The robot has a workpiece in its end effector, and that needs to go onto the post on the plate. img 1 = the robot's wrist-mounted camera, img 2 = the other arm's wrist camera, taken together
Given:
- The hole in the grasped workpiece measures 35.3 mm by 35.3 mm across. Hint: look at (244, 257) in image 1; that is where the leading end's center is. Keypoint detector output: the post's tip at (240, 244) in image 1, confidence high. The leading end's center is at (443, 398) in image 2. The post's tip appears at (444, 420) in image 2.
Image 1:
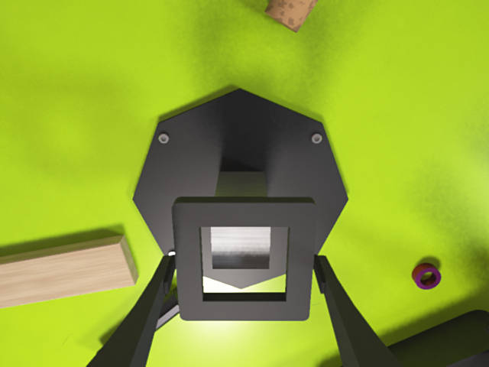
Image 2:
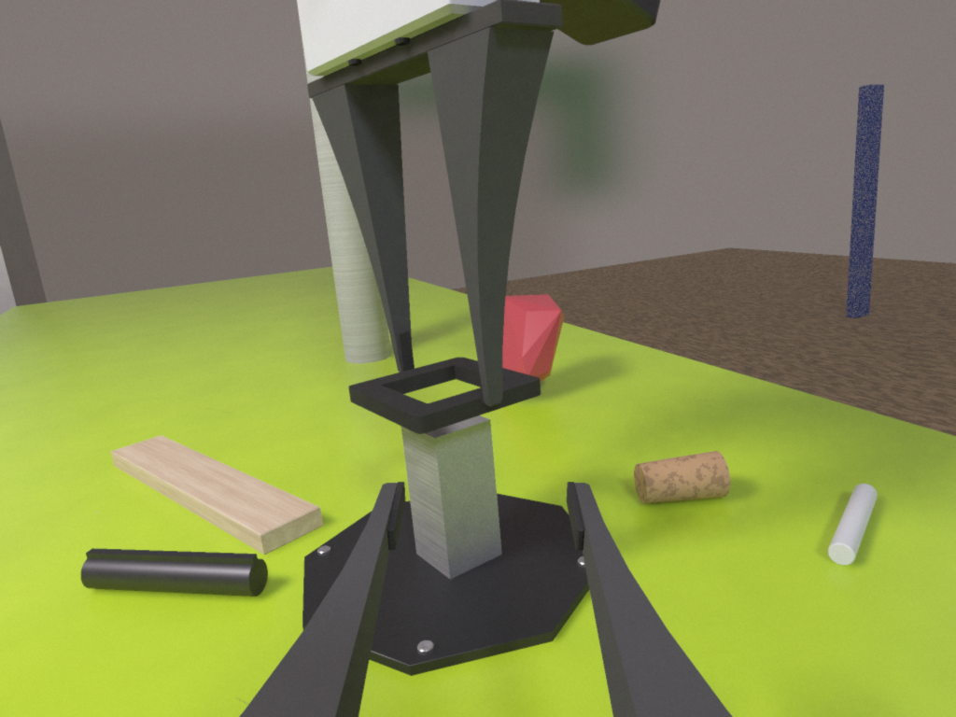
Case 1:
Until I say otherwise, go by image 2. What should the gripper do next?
It's lined up and straight, so slide it straight on.

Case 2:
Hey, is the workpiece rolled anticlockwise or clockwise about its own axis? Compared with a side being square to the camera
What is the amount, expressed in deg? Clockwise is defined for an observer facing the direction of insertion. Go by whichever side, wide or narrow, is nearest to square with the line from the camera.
Anticlockwise, 31°
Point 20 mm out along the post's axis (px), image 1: (240, 269)
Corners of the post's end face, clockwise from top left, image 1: (210, 217), (270, 217), (269, 269), (212, 269)
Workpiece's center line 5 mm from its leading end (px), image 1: (244, 264)
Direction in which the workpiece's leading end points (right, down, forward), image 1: [0.00, -0.37, 0.93]
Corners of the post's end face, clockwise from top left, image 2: (400, 422), (453, 405), (490, 419), (434, 438)
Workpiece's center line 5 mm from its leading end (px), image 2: (442, 385)
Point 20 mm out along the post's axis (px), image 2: (440, 372)
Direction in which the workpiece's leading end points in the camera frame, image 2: [0.08, 0.96, 0.25]
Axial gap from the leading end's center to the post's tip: 10 mm
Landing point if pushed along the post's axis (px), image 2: (446, 422)
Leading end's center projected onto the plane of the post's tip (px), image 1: (244, 245)

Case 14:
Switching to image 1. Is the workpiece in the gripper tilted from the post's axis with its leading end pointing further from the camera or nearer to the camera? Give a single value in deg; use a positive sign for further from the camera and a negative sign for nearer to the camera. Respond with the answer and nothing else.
0
